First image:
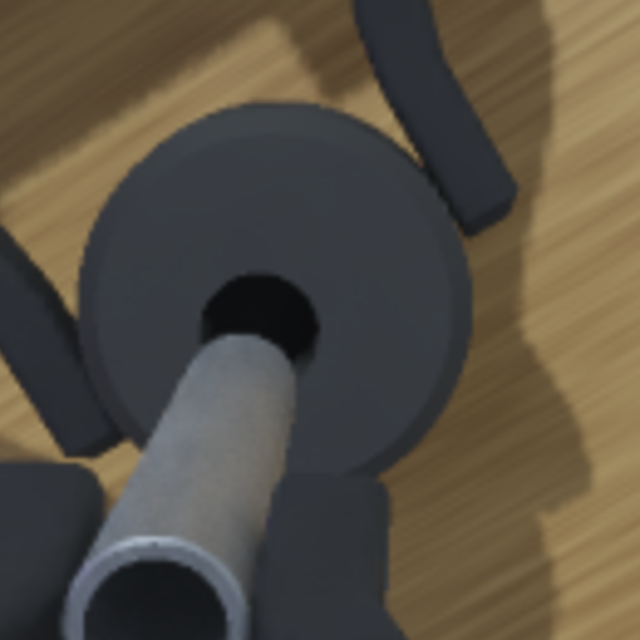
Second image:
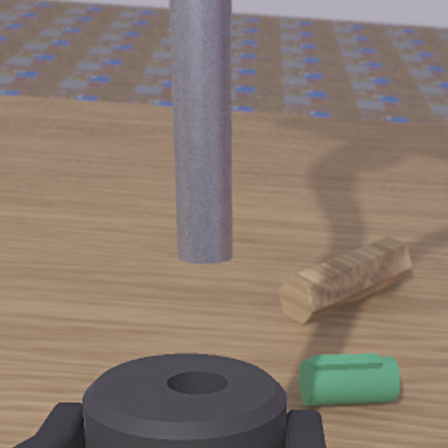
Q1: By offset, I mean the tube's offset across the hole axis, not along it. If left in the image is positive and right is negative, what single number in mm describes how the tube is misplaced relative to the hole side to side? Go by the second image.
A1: -1.6 mm
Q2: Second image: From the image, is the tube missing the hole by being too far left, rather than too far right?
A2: No
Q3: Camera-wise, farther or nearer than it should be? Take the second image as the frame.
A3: Farther
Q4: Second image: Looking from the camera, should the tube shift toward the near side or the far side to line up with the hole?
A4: Near side
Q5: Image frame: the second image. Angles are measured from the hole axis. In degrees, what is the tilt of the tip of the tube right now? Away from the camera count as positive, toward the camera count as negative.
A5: +1.5°
